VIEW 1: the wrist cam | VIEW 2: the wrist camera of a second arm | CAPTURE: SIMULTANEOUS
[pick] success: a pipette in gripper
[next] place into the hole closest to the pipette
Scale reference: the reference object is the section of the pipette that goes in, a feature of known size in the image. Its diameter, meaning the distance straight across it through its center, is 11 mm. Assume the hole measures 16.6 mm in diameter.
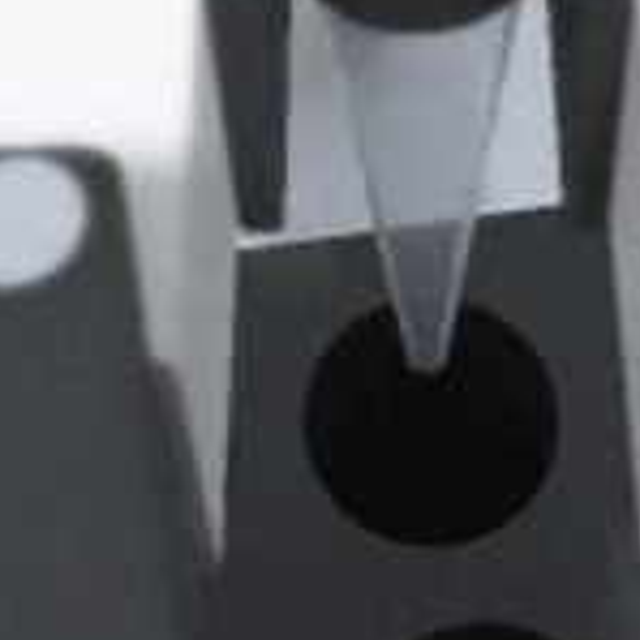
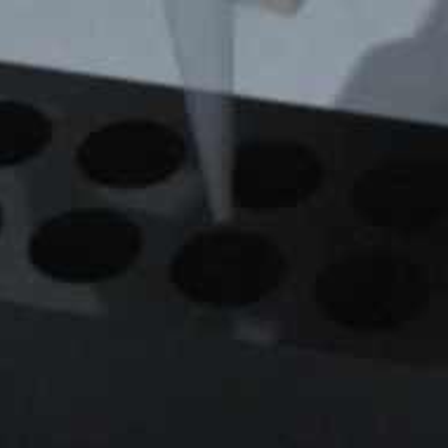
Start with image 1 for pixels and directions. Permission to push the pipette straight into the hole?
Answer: Yes. It's lined up and straight, so slide it straight in.
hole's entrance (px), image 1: x=430, y=416
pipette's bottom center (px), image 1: x=426, y=355
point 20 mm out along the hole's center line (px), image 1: x=427, y=271
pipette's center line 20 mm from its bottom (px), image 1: x=423, y=194
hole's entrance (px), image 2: x=227, y=267
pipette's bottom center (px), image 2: x=222, y=217
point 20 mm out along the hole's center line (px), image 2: x=214, y=151
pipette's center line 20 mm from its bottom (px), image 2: x=209, y=94
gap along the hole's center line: 8.9 mm
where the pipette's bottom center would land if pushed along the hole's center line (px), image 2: x=228, y=268
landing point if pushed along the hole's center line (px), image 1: x=427, y=415
